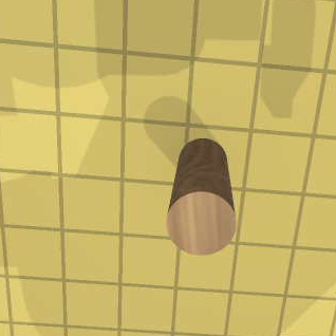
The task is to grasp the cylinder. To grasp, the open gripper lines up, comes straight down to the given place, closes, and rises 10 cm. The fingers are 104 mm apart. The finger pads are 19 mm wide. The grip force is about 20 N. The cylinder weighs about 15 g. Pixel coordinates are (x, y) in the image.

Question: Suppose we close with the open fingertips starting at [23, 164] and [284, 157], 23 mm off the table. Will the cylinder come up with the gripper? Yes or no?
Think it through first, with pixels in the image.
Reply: Way in: clear.
The fingers overlap it by 43 mm from their tips.
Width at the pads: 21 mm
Once gripped, the pads press on it head-on.
Weight: about 15 g
Center of mass: [202, 187], 6 mm horizontally from the middle of where it's gripped
The pads can hold that.
Answer: Yes
